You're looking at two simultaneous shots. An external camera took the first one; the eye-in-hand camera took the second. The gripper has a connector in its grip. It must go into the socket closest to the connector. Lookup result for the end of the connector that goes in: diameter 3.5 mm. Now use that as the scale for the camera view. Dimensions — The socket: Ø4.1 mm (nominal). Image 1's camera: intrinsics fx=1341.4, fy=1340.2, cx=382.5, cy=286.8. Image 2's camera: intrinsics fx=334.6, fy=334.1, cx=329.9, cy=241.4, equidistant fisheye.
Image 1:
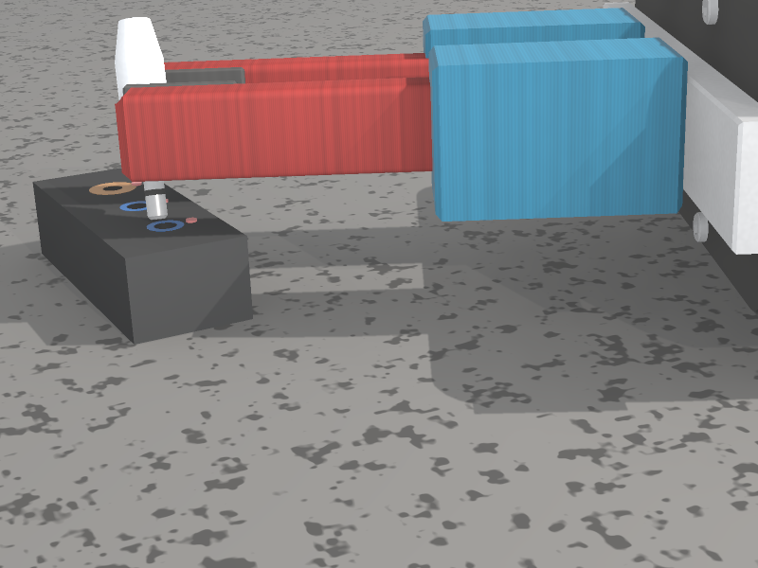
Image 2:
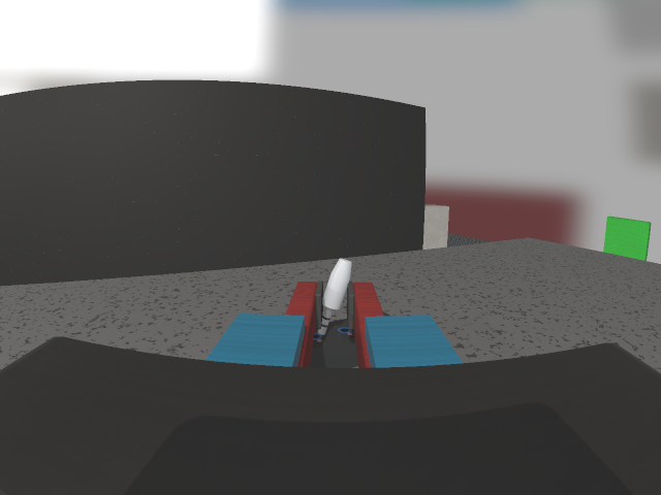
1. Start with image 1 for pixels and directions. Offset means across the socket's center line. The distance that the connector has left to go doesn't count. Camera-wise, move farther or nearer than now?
Nearer
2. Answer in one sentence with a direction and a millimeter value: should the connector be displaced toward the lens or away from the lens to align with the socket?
It should be displaced 3 mm toward the lens.
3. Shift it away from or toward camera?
Toward
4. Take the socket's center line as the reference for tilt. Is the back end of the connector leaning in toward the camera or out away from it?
away
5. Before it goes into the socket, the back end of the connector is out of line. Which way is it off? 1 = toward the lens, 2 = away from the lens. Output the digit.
2
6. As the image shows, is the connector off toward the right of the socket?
No
